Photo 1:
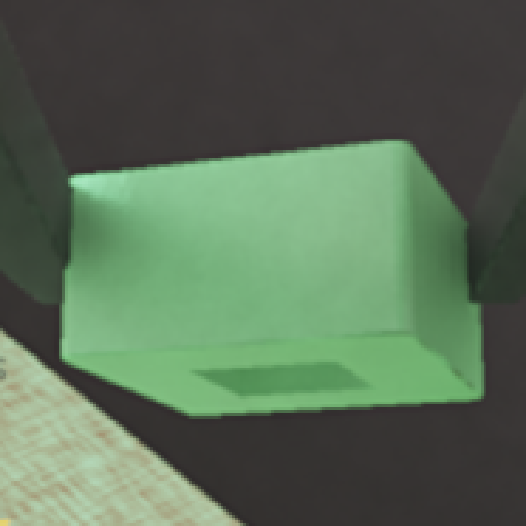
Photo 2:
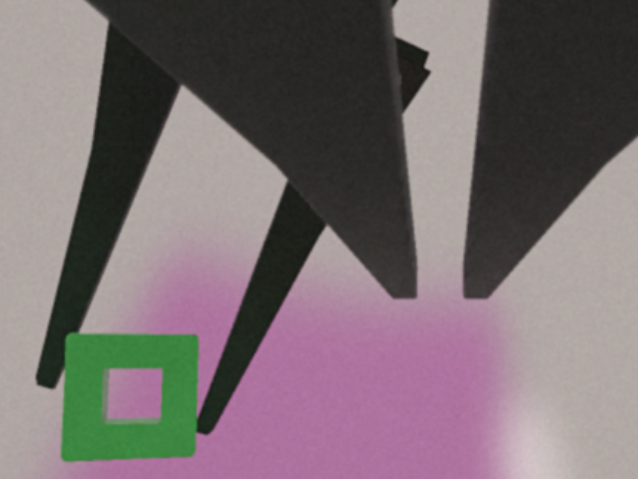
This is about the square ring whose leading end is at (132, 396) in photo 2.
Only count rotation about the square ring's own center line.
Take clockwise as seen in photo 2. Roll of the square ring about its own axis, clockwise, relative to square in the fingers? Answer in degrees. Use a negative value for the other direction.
-18.5
